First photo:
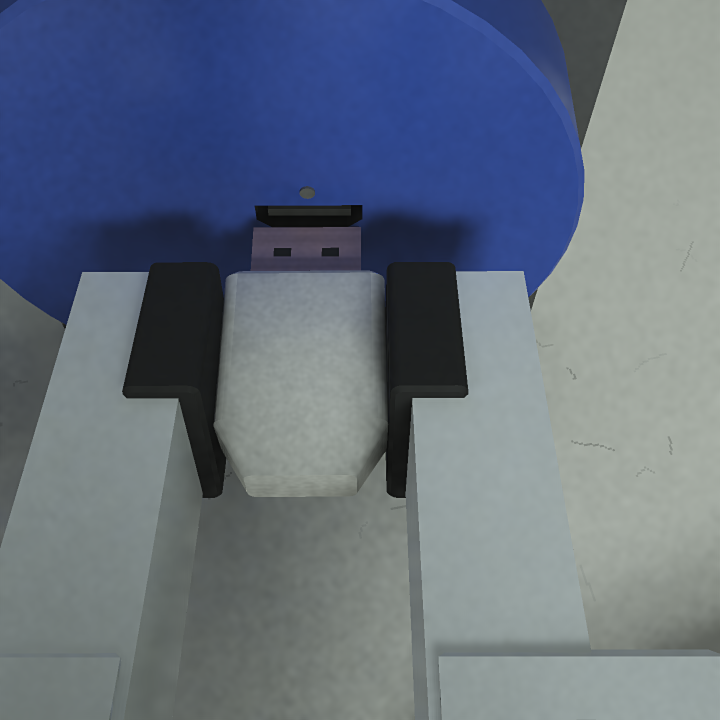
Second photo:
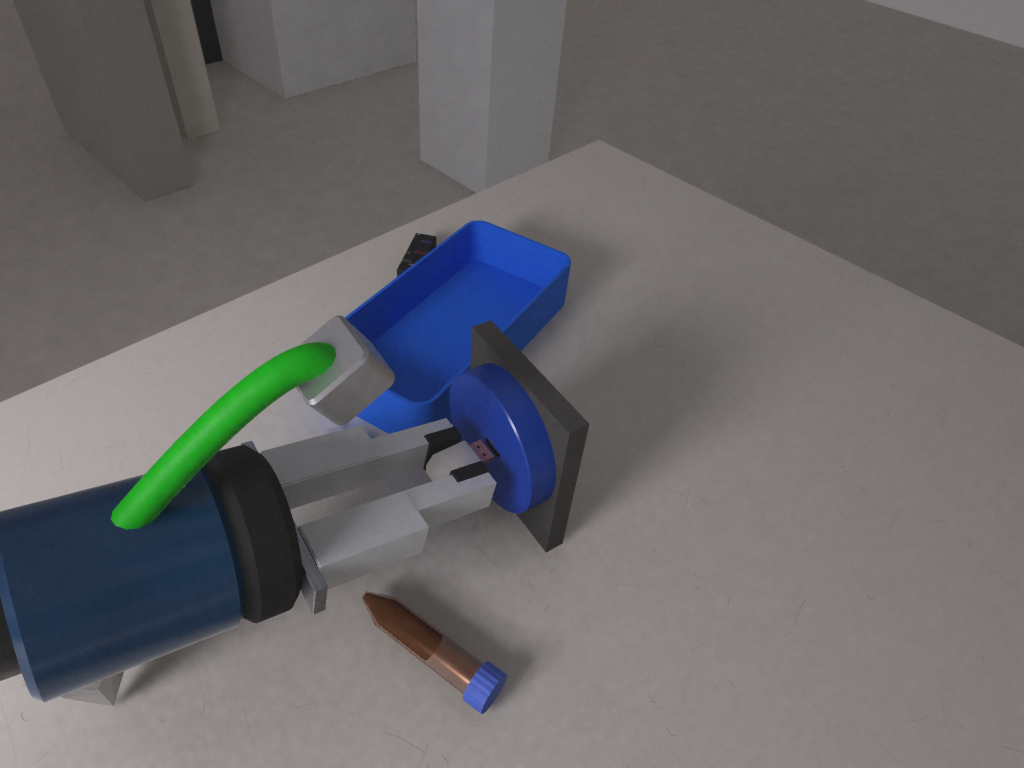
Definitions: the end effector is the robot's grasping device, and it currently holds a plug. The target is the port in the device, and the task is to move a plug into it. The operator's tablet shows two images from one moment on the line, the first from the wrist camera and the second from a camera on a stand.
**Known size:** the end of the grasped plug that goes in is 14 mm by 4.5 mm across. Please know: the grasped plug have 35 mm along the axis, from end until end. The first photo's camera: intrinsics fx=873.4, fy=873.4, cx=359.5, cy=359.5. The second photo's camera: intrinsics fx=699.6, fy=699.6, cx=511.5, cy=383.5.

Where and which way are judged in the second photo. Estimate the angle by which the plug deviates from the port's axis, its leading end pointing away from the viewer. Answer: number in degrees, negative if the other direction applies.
+0.1
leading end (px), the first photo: (308, 236)
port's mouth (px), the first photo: (309, 216)
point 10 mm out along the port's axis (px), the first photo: (307, 277)
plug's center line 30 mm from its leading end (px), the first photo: (302, 443)
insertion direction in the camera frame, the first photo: [0.00, -0.87, 0.50]
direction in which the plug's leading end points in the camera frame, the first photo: [-0.01, -0.87, 0.50]
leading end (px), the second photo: (487, 450)
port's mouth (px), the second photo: (492, 448)
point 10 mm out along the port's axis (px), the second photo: (477, 455)
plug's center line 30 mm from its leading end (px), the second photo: (440, 472)
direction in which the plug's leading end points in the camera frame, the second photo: [0.83, -0.35, 0.44]
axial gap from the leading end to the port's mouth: 3 mm
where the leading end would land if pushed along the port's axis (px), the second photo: (492, 447)
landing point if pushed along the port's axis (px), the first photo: (308, 216)

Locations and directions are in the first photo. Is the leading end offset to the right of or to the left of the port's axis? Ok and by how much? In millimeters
0 mm
